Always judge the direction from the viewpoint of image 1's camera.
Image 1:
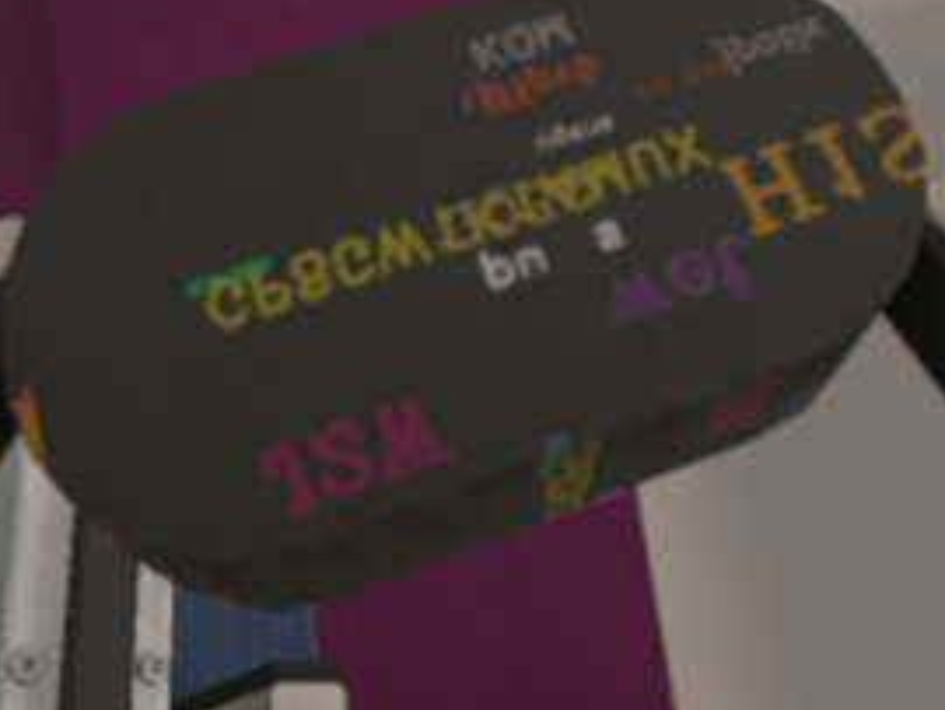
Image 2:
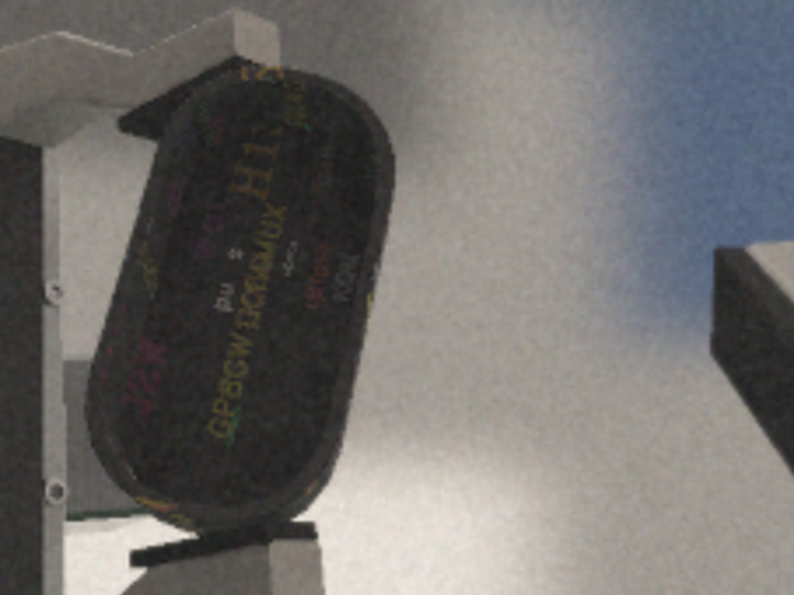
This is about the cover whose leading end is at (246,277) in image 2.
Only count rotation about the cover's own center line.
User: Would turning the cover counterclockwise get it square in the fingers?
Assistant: no
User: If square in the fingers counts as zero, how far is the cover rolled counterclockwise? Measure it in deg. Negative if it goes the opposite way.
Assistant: 18
